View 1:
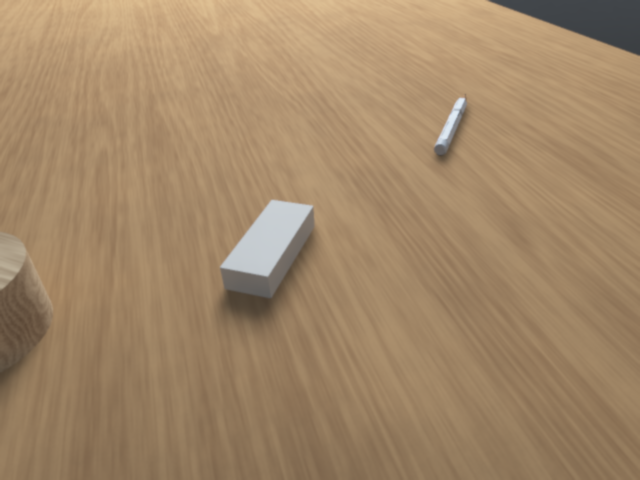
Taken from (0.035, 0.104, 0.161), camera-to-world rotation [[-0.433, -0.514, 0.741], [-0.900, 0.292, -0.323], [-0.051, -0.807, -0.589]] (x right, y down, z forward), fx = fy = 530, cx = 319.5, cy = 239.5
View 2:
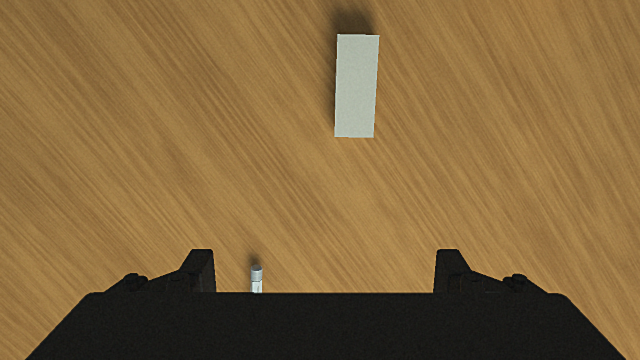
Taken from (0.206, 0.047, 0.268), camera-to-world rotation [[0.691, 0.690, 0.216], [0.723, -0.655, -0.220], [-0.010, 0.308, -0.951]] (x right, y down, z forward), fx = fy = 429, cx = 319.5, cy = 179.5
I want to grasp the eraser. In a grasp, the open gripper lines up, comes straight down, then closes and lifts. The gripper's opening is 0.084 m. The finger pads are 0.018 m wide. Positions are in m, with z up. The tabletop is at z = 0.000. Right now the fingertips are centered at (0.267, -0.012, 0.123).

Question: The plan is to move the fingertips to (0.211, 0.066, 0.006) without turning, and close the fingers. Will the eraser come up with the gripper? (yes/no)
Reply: yes

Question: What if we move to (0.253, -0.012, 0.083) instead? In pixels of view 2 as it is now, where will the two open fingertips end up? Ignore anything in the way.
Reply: (212, 208) and (393, 208)

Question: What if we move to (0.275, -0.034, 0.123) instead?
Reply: (192, 319) and (402, 319)

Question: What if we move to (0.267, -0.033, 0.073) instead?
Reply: (210, 248) and (377, 248)

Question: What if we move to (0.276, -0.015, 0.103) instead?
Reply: (235, 266) and (428, 266)

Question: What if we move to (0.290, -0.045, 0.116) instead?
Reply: (205, 346) and (402, 347)

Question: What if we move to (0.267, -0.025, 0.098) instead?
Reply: (209, 262) and (397, 262)

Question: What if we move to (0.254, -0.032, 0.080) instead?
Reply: (187, 235) and (361, 235)

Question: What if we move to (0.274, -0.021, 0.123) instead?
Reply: (213, 299) and (427, 299)
